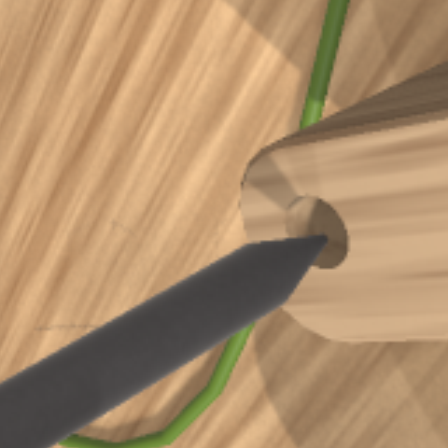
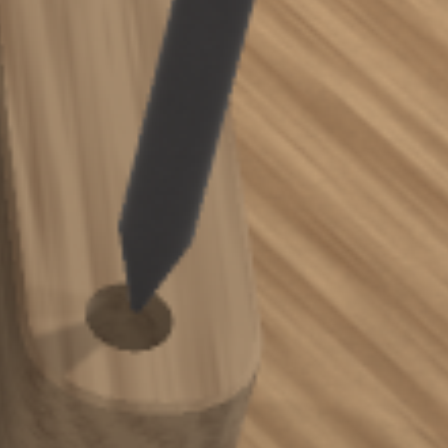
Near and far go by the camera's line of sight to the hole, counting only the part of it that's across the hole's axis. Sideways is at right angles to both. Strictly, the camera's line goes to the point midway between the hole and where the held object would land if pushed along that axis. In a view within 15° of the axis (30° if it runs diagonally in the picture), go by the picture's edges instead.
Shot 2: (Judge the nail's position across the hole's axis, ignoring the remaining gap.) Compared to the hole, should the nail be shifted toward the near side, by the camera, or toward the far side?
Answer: Toward the near side, 0.9 mm.
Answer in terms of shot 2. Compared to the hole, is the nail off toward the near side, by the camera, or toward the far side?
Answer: Toward the far side, 0.9 mm.
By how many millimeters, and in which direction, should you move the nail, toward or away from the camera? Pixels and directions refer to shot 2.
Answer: 0.9 mm toward the camera
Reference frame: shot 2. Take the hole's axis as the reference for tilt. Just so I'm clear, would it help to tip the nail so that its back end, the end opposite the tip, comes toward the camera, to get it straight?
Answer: Yes
